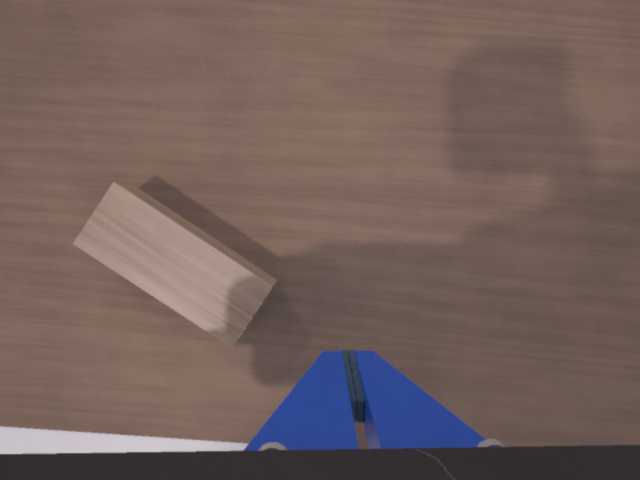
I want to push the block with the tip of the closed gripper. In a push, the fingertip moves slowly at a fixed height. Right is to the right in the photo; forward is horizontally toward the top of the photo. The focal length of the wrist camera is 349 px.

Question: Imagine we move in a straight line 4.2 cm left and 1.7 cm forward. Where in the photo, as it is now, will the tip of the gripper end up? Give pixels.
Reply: [217, 308]

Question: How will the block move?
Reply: It slides, and turns clockwise by about 15° (seen from above).
